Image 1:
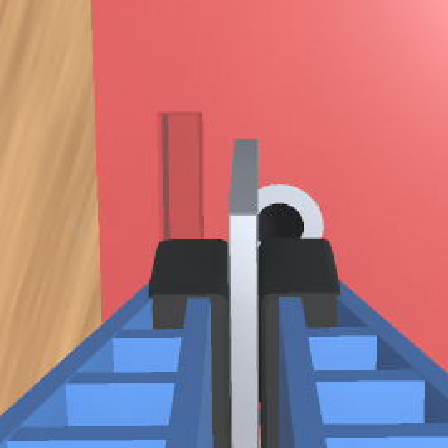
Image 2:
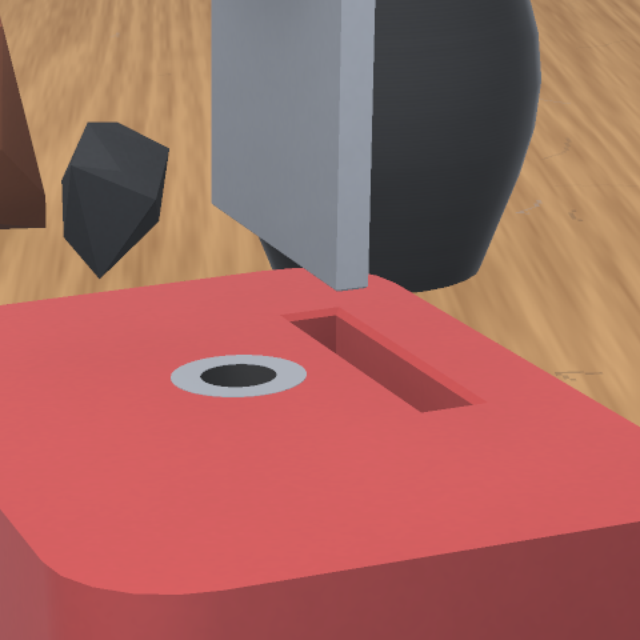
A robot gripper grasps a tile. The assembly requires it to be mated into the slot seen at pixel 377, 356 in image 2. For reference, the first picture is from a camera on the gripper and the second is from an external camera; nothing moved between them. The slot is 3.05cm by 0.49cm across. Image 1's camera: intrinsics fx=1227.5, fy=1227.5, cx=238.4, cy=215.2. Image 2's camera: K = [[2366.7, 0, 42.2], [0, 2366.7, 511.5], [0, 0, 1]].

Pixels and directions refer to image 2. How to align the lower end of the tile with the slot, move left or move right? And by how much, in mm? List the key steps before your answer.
Leading end at (285, 244), slot at (377, 356)
Gap along the axis ≈ 11.4 mm
Pushed straight in, it lands at (287, 370)
Its miss has a component of 90.4 px left
Scale that way ≈ 11.37 px/mm
Offset = 90.4 / 11.37 = 8.0 mm
Final answer: right, 8.0 mm
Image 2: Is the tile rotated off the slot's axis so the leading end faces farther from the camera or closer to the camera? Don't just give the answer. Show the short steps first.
If it were straight, the tile would be seen about 75° from end-on
It's seen about 74° from end-on
Its tail end leans 75 - 74 = 1° closer to the camera, so its leading end points farther from the camera
Final answer: farther
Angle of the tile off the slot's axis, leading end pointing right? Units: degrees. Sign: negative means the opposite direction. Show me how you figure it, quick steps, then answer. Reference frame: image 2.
Leading end at (285, 244)
20 mm back along its center line: (287, 12)
If it were straight, that would be at (281, 11)
The difference has a component of 6.3 px right
At about 12.08 px/mm, that's 6.3 / 12.08 = 0.5 mm
Its tail end leans asin(0.5 / 20) = 1° that way, so its leading end points left
Final answer: -1
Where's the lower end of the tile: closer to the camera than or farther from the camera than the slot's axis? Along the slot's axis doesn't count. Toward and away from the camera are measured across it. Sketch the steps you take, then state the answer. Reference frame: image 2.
Image 2: leading end at (285, 244), slot at (377, 356)
Image 1: leading end at (246, 249), slot at (181, 226)
Let g be the gap along the axis, d the offset away from image 2's camera, and s the offset to the right in image 2
s ≈ -8.0 mm
In image 2 it looks 9.7 mm out along the axis: 0.95 g + 0.3 d + 0.01 s = 9.7
In image 1 it looks 1.6 mm out along the axis: 0.3 g + 0.93 d - 0.22 s = 1.6
Solving: g = 11.5 mm, d = -3.9 mm
Final answer: closer
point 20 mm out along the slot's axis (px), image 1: (173, 275)
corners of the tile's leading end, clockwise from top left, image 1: (234, 139), (257, 138), (258, 355), (237, 355)
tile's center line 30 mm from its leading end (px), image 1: (244, 330)
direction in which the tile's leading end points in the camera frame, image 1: [0.01, -0.25, 0.97]
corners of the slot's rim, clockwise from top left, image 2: (287, 315), (335, 309), (478, 401), (424, 409)
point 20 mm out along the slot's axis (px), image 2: (376, 134)
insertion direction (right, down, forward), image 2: [0.05, 0.93, 0.36]
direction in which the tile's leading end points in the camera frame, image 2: [0.03, 0.92, 0.39]
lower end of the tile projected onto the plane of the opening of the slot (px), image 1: (246, 223)
